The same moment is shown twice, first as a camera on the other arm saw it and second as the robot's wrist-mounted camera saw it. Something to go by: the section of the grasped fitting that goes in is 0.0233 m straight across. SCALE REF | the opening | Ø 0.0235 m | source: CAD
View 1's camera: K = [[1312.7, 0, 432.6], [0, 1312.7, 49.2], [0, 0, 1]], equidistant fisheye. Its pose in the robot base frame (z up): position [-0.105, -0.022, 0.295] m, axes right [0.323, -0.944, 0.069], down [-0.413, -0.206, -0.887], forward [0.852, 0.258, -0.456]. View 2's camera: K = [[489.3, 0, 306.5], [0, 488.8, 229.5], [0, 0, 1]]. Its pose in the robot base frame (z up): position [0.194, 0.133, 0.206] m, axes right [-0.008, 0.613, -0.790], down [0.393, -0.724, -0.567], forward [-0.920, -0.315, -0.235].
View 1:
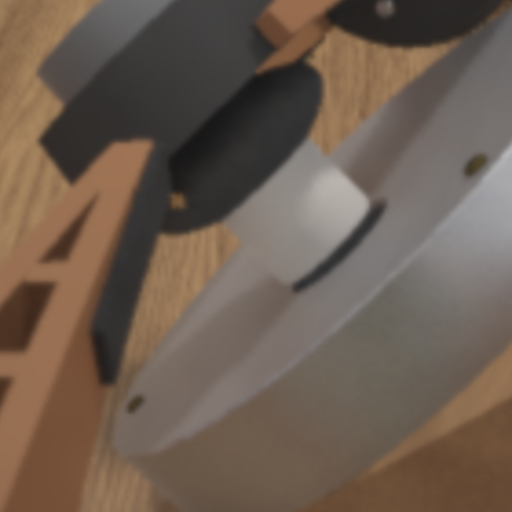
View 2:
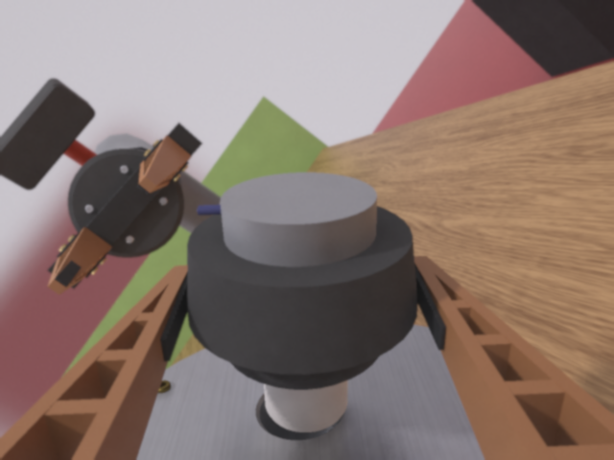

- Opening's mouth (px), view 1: (339, 244)
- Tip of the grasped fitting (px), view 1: (327, 244)
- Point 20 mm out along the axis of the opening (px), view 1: (266, 171)
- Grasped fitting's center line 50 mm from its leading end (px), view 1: (147, 56)
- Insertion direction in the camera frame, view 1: [0.68, 0.72, 0.14]
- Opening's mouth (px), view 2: (300, 406)
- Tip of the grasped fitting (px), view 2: (306, 402)
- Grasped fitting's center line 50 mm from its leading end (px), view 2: (300, 241)
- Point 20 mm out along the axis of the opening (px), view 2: (295, 346)
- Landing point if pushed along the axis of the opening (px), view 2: (306, 406)
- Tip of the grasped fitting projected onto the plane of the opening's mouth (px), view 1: (333, 249)

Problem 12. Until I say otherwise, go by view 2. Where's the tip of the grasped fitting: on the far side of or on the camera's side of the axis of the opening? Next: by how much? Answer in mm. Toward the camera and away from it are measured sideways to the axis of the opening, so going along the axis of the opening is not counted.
Camera's side, 0.1 mm

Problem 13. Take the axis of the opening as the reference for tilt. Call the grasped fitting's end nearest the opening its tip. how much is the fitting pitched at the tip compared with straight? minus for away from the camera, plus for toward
-3°

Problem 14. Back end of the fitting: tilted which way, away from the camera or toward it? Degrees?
Toward the camera, 3°

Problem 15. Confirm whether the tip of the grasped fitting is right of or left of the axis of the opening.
Right

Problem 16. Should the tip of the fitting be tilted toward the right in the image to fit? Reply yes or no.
yes

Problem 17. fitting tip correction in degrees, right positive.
2

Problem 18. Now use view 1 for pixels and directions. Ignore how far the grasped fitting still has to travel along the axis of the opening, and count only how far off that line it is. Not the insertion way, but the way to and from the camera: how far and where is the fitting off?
1.2 mm too far from the camera

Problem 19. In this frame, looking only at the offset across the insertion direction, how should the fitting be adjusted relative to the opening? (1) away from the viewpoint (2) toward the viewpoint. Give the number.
2

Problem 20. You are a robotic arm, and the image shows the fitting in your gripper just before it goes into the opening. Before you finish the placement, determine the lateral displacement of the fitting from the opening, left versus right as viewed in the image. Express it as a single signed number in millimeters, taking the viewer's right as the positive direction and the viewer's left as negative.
-1.5 mm

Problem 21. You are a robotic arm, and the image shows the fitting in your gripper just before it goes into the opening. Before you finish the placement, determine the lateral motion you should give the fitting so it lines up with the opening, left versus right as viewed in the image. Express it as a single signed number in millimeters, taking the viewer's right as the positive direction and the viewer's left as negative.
+1.5 mm
